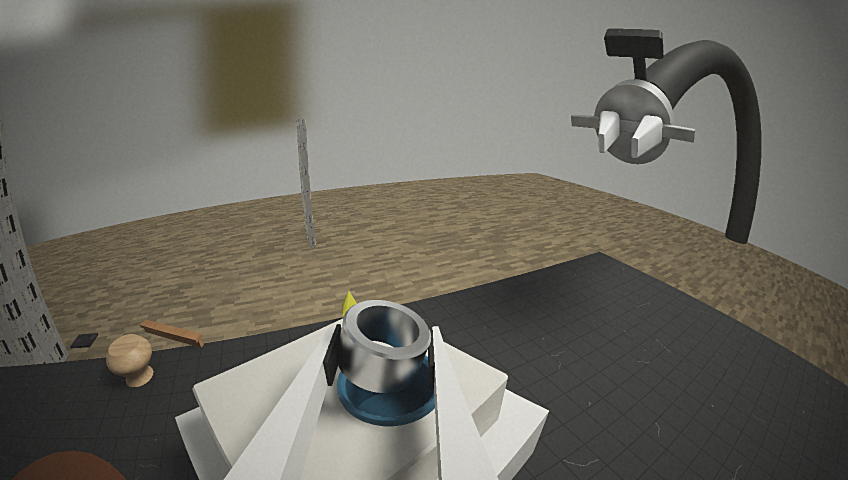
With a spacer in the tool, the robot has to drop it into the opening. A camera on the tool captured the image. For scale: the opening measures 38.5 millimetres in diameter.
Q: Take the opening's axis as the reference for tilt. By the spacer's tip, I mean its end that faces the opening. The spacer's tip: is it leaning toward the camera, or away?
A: away

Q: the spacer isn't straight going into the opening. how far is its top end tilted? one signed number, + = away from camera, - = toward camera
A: -5°

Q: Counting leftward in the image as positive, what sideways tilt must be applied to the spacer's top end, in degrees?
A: 15°

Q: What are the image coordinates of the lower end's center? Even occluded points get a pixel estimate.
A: [377, 361]

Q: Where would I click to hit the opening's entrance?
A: [389, 379]

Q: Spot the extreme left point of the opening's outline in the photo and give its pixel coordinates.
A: [344, 382]

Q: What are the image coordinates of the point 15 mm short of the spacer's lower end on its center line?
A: [385, 334]

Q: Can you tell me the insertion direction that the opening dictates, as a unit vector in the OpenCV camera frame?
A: [0.00, 0.93, 0.37]

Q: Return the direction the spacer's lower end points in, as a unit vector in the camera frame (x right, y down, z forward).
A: [-0.27, 0.88, 0.39]

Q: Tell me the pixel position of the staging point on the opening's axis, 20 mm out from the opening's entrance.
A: [387, 343]

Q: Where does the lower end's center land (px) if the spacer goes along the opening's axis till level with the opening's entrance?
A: [379, 377]
